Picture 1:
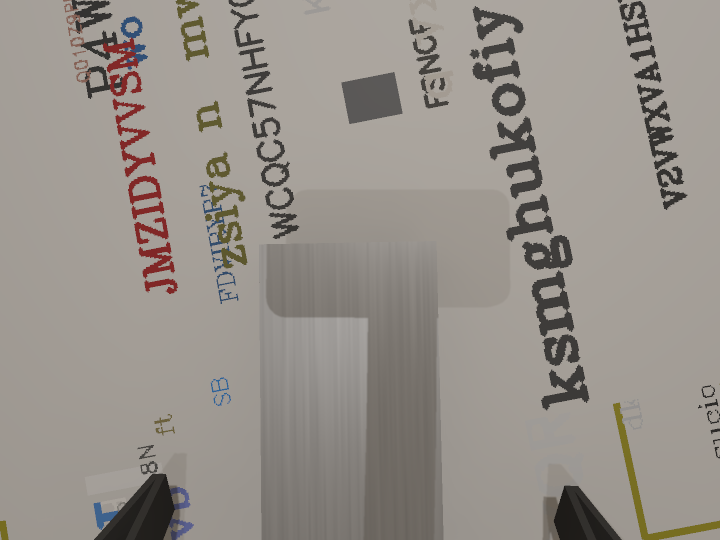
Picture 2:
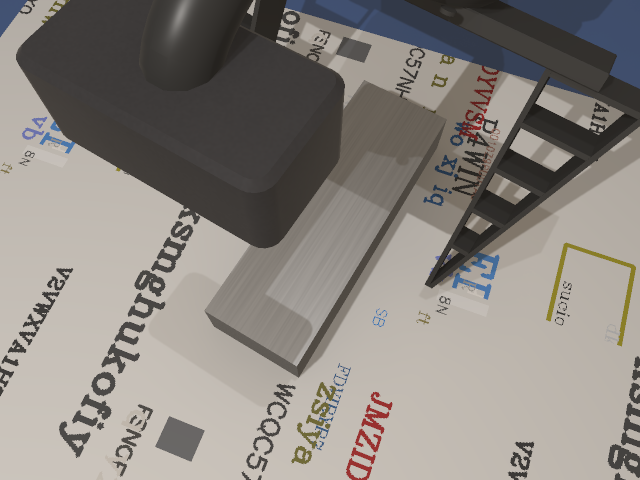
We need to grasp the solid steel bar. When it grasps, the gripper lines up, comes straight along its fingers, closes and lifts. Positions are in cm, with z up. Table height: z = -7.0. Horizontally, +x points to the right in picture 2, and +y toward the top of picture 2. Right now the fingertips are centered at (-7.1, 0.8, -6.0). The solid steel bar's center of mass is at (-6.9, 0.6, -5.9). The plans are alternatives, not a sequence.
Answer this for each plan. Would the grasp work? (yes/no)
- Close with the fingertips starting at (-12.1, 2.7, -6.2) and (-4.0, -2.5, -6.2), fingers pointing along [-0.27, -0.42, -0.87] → yes
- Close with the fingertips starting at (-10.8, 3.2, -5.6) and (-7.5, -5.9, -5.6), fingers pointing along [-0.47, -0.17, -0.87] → no
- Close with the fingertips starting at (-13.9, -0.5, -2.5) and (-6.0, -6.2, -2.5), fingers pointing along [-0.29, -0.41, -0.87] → no
